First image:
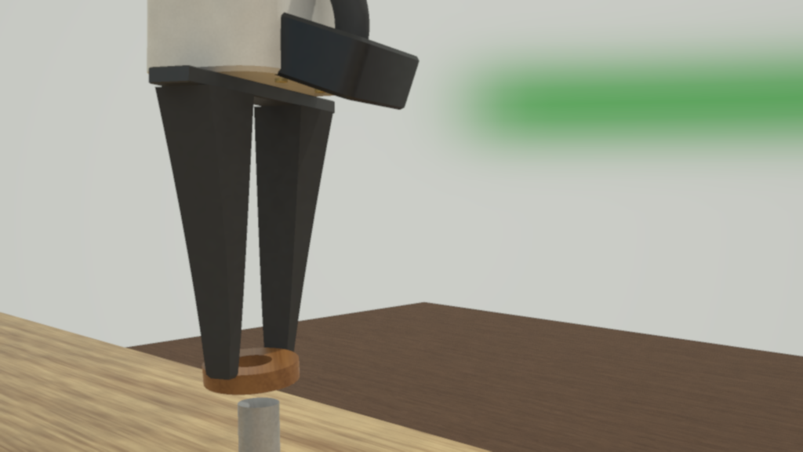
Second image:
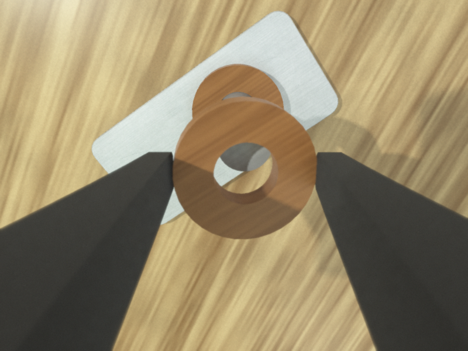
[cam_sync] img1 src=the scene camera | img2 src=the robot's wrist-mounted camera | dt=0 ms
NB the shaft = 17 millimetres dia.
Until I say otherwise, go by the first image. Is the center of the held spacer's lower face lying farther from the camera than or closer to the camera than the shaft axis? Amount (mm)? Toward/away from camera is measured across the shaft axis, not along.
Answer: 2.8 mm farther
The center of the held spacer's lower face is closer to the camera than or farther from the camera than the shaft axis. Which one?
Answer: farther
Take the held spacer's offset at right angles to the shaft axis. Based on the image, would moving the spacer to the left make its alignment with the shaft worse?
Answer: Yes
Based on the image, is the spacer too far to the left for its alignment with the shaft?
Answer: Yes
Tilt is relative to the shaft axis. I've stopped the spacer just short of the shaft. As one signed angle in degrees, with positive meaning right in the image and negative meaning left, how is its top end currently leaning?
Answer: -2°
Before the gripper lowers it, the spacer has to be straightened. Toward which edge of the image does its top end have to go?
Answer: Right
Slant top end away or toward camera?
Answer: away
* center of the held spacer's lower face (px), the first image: (251, 379)
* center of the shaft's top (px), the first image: (258, 402)
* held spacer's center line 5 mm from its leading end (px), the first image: (251, 368)
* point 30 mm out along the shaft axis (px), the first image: (257, 330)
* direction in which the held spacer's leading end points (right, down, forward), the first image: [0.04, 0.99, 0.14]
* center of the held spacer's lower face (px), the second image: (242, 165)
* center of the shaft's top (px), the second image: (244, 145)
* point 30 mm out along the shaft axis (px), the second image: (251, 177)
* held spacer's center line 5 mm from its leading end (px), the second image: (244, 170)
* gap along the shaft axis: 8.9 mm
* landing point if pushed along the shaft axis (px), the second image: (240, 156)
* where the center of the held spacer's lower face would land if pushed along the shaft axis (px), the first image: (252, 401)
